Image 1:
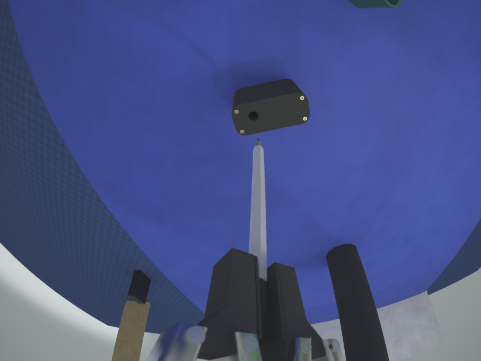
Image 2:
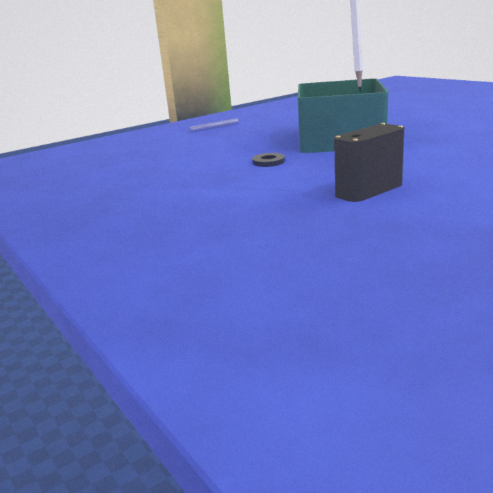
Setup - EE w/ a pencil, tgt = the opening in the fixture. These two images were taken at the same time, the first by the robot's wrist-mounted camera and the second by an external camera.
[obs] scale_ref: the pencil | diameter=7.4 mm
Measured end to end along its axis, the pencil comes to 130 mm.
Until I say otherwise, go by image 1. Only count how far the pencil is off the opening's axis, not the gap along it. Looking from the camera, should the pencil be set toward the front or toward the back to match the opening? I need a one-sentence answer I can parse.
It should be set toward the front.

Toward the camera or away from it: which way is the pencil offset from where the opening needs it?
Away

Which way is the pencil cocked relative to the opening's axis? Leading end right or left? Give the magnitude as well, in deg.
3° right

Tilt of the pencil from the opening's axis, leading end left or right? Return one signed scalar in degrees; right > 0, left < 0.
3

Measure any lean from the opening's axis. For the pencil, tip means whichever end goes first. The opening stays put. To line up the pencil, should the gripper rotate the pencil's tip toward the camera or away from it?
Rotate the tip 3° toward the camera.

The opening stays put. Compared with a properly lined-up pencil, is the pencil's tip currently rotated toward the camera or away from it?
The tip is rotated 3° away from the camera.

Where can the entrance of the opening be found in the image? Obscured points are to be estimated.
(253, 116)

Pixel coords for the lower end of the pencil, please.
(258, 138)

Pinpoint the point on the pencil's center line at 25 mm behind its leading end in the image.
(258, 154)

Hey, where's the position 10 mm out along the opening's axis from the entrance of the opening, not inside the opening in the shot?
(253, 120)

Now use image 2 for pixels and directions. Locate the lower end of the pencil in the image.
(360, 91)

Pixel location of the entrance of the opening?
(355, 135)

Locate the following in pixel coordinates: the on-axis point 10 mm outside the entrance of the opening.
(355, 124)

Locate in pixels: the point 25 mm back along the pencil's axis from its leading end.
(358, 61)

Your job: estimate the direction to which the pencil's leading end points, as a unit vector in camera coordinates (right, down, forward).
[0.14, 0.91, 0.40]

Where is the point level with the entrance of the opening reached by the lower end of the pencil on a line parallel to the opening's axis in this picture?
(359, 135)

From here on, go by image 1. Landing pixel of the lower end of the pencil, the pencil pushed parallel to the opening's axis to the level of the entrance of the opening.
(255, 119)
